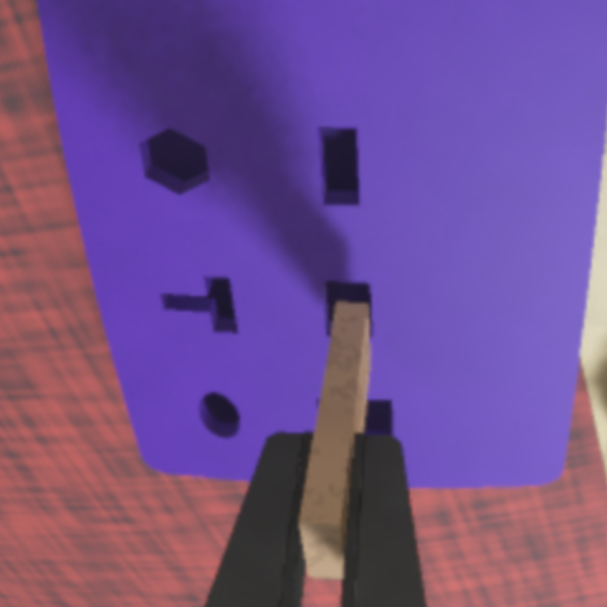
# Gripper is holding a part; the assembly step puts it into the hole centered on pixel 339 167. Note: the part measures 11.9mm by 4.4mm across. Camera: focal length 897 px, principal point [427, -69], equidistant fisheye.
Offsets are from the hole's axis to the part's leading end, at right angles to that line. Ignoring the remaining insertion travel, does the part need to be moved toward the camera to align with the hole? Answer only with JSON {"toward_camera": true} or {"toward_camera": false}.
{"toward_camera": true}

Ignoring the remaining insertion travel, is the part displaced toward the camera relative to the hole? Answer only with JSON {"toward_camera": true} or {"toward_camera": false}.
{"toward_camera": false}

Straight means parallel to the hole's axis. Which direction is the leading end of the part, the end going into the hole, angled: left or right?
right

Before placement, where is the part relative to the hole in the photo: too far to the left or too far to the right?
It's too far to the right.

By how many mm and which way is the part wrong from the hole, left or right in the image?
4.9 mm right
